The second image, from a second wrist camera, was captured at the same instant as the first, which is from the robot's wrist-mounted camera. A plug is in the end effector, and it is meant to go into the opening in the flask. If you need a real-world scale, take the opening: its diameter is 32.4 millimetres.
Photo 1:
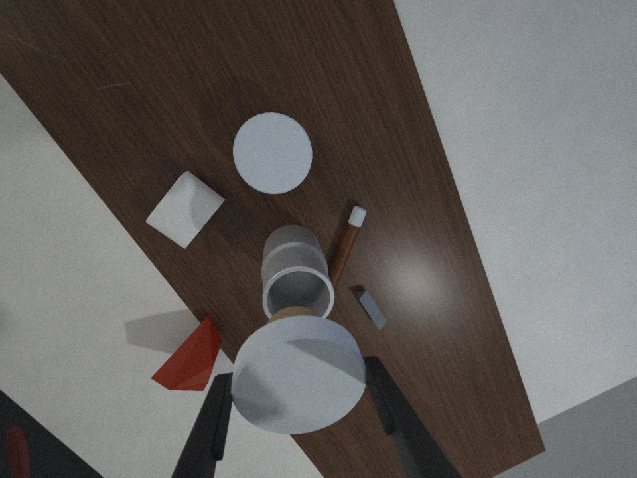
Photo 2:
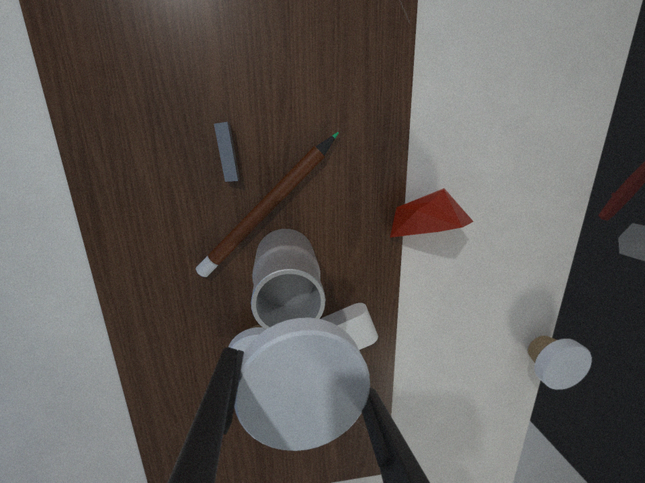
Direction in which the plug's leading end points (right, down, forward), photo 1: [-0.14, -0.39, 0.91]
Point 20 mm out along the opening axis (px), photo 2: (290, 325)
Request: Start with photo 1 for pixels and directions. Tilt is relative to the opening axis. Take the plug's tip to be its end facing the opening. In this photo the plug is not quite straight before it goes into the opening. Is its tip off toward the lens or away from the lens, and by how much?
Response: Toward the lens, 5°
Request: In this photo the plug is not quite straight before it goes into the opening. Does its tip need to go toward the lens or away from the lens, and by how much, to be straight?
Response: Away from the lens, 5°
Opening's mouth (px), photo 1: (298, 300)
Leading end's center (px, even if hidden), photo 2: (296, 346)
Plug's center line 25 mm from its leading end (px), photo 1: (300, 380)
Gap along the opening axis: 29.7 mm
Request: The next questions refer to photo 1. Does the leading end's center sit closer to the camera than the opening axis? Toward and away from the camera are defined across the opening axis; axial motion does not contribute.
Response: Yes
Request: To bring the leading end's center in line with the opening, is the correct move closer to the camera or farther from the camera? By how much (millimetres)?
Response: Farther, 2.9 mm
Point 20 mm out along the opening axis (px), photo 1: (302, 322)
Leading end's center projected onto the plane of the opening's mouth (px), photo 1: (291, 295)
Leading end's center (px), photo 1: (295, 331)
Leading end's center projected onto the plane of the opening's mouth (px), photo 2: (293, 310)
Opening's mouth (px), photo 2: (288, 303)
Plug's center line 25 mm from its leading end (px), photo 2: (303, 387)
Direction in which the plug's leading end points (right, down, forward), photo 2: [-0.17, -0.21, 0.96]
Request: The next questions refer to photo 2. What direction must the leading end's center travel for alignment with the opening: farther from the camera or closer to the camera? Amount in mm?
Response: Closer, 4.0 mm
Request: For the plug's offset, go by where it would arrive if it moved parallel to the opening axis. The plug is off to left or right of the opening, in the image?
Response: Right
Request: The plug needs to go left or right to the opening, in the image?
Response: Left
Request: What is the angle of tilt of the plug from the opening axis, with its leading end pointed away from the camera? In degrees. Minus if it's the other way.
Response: 5
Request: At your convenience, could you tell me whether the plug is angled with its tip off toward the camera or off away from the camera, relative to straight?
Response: Away
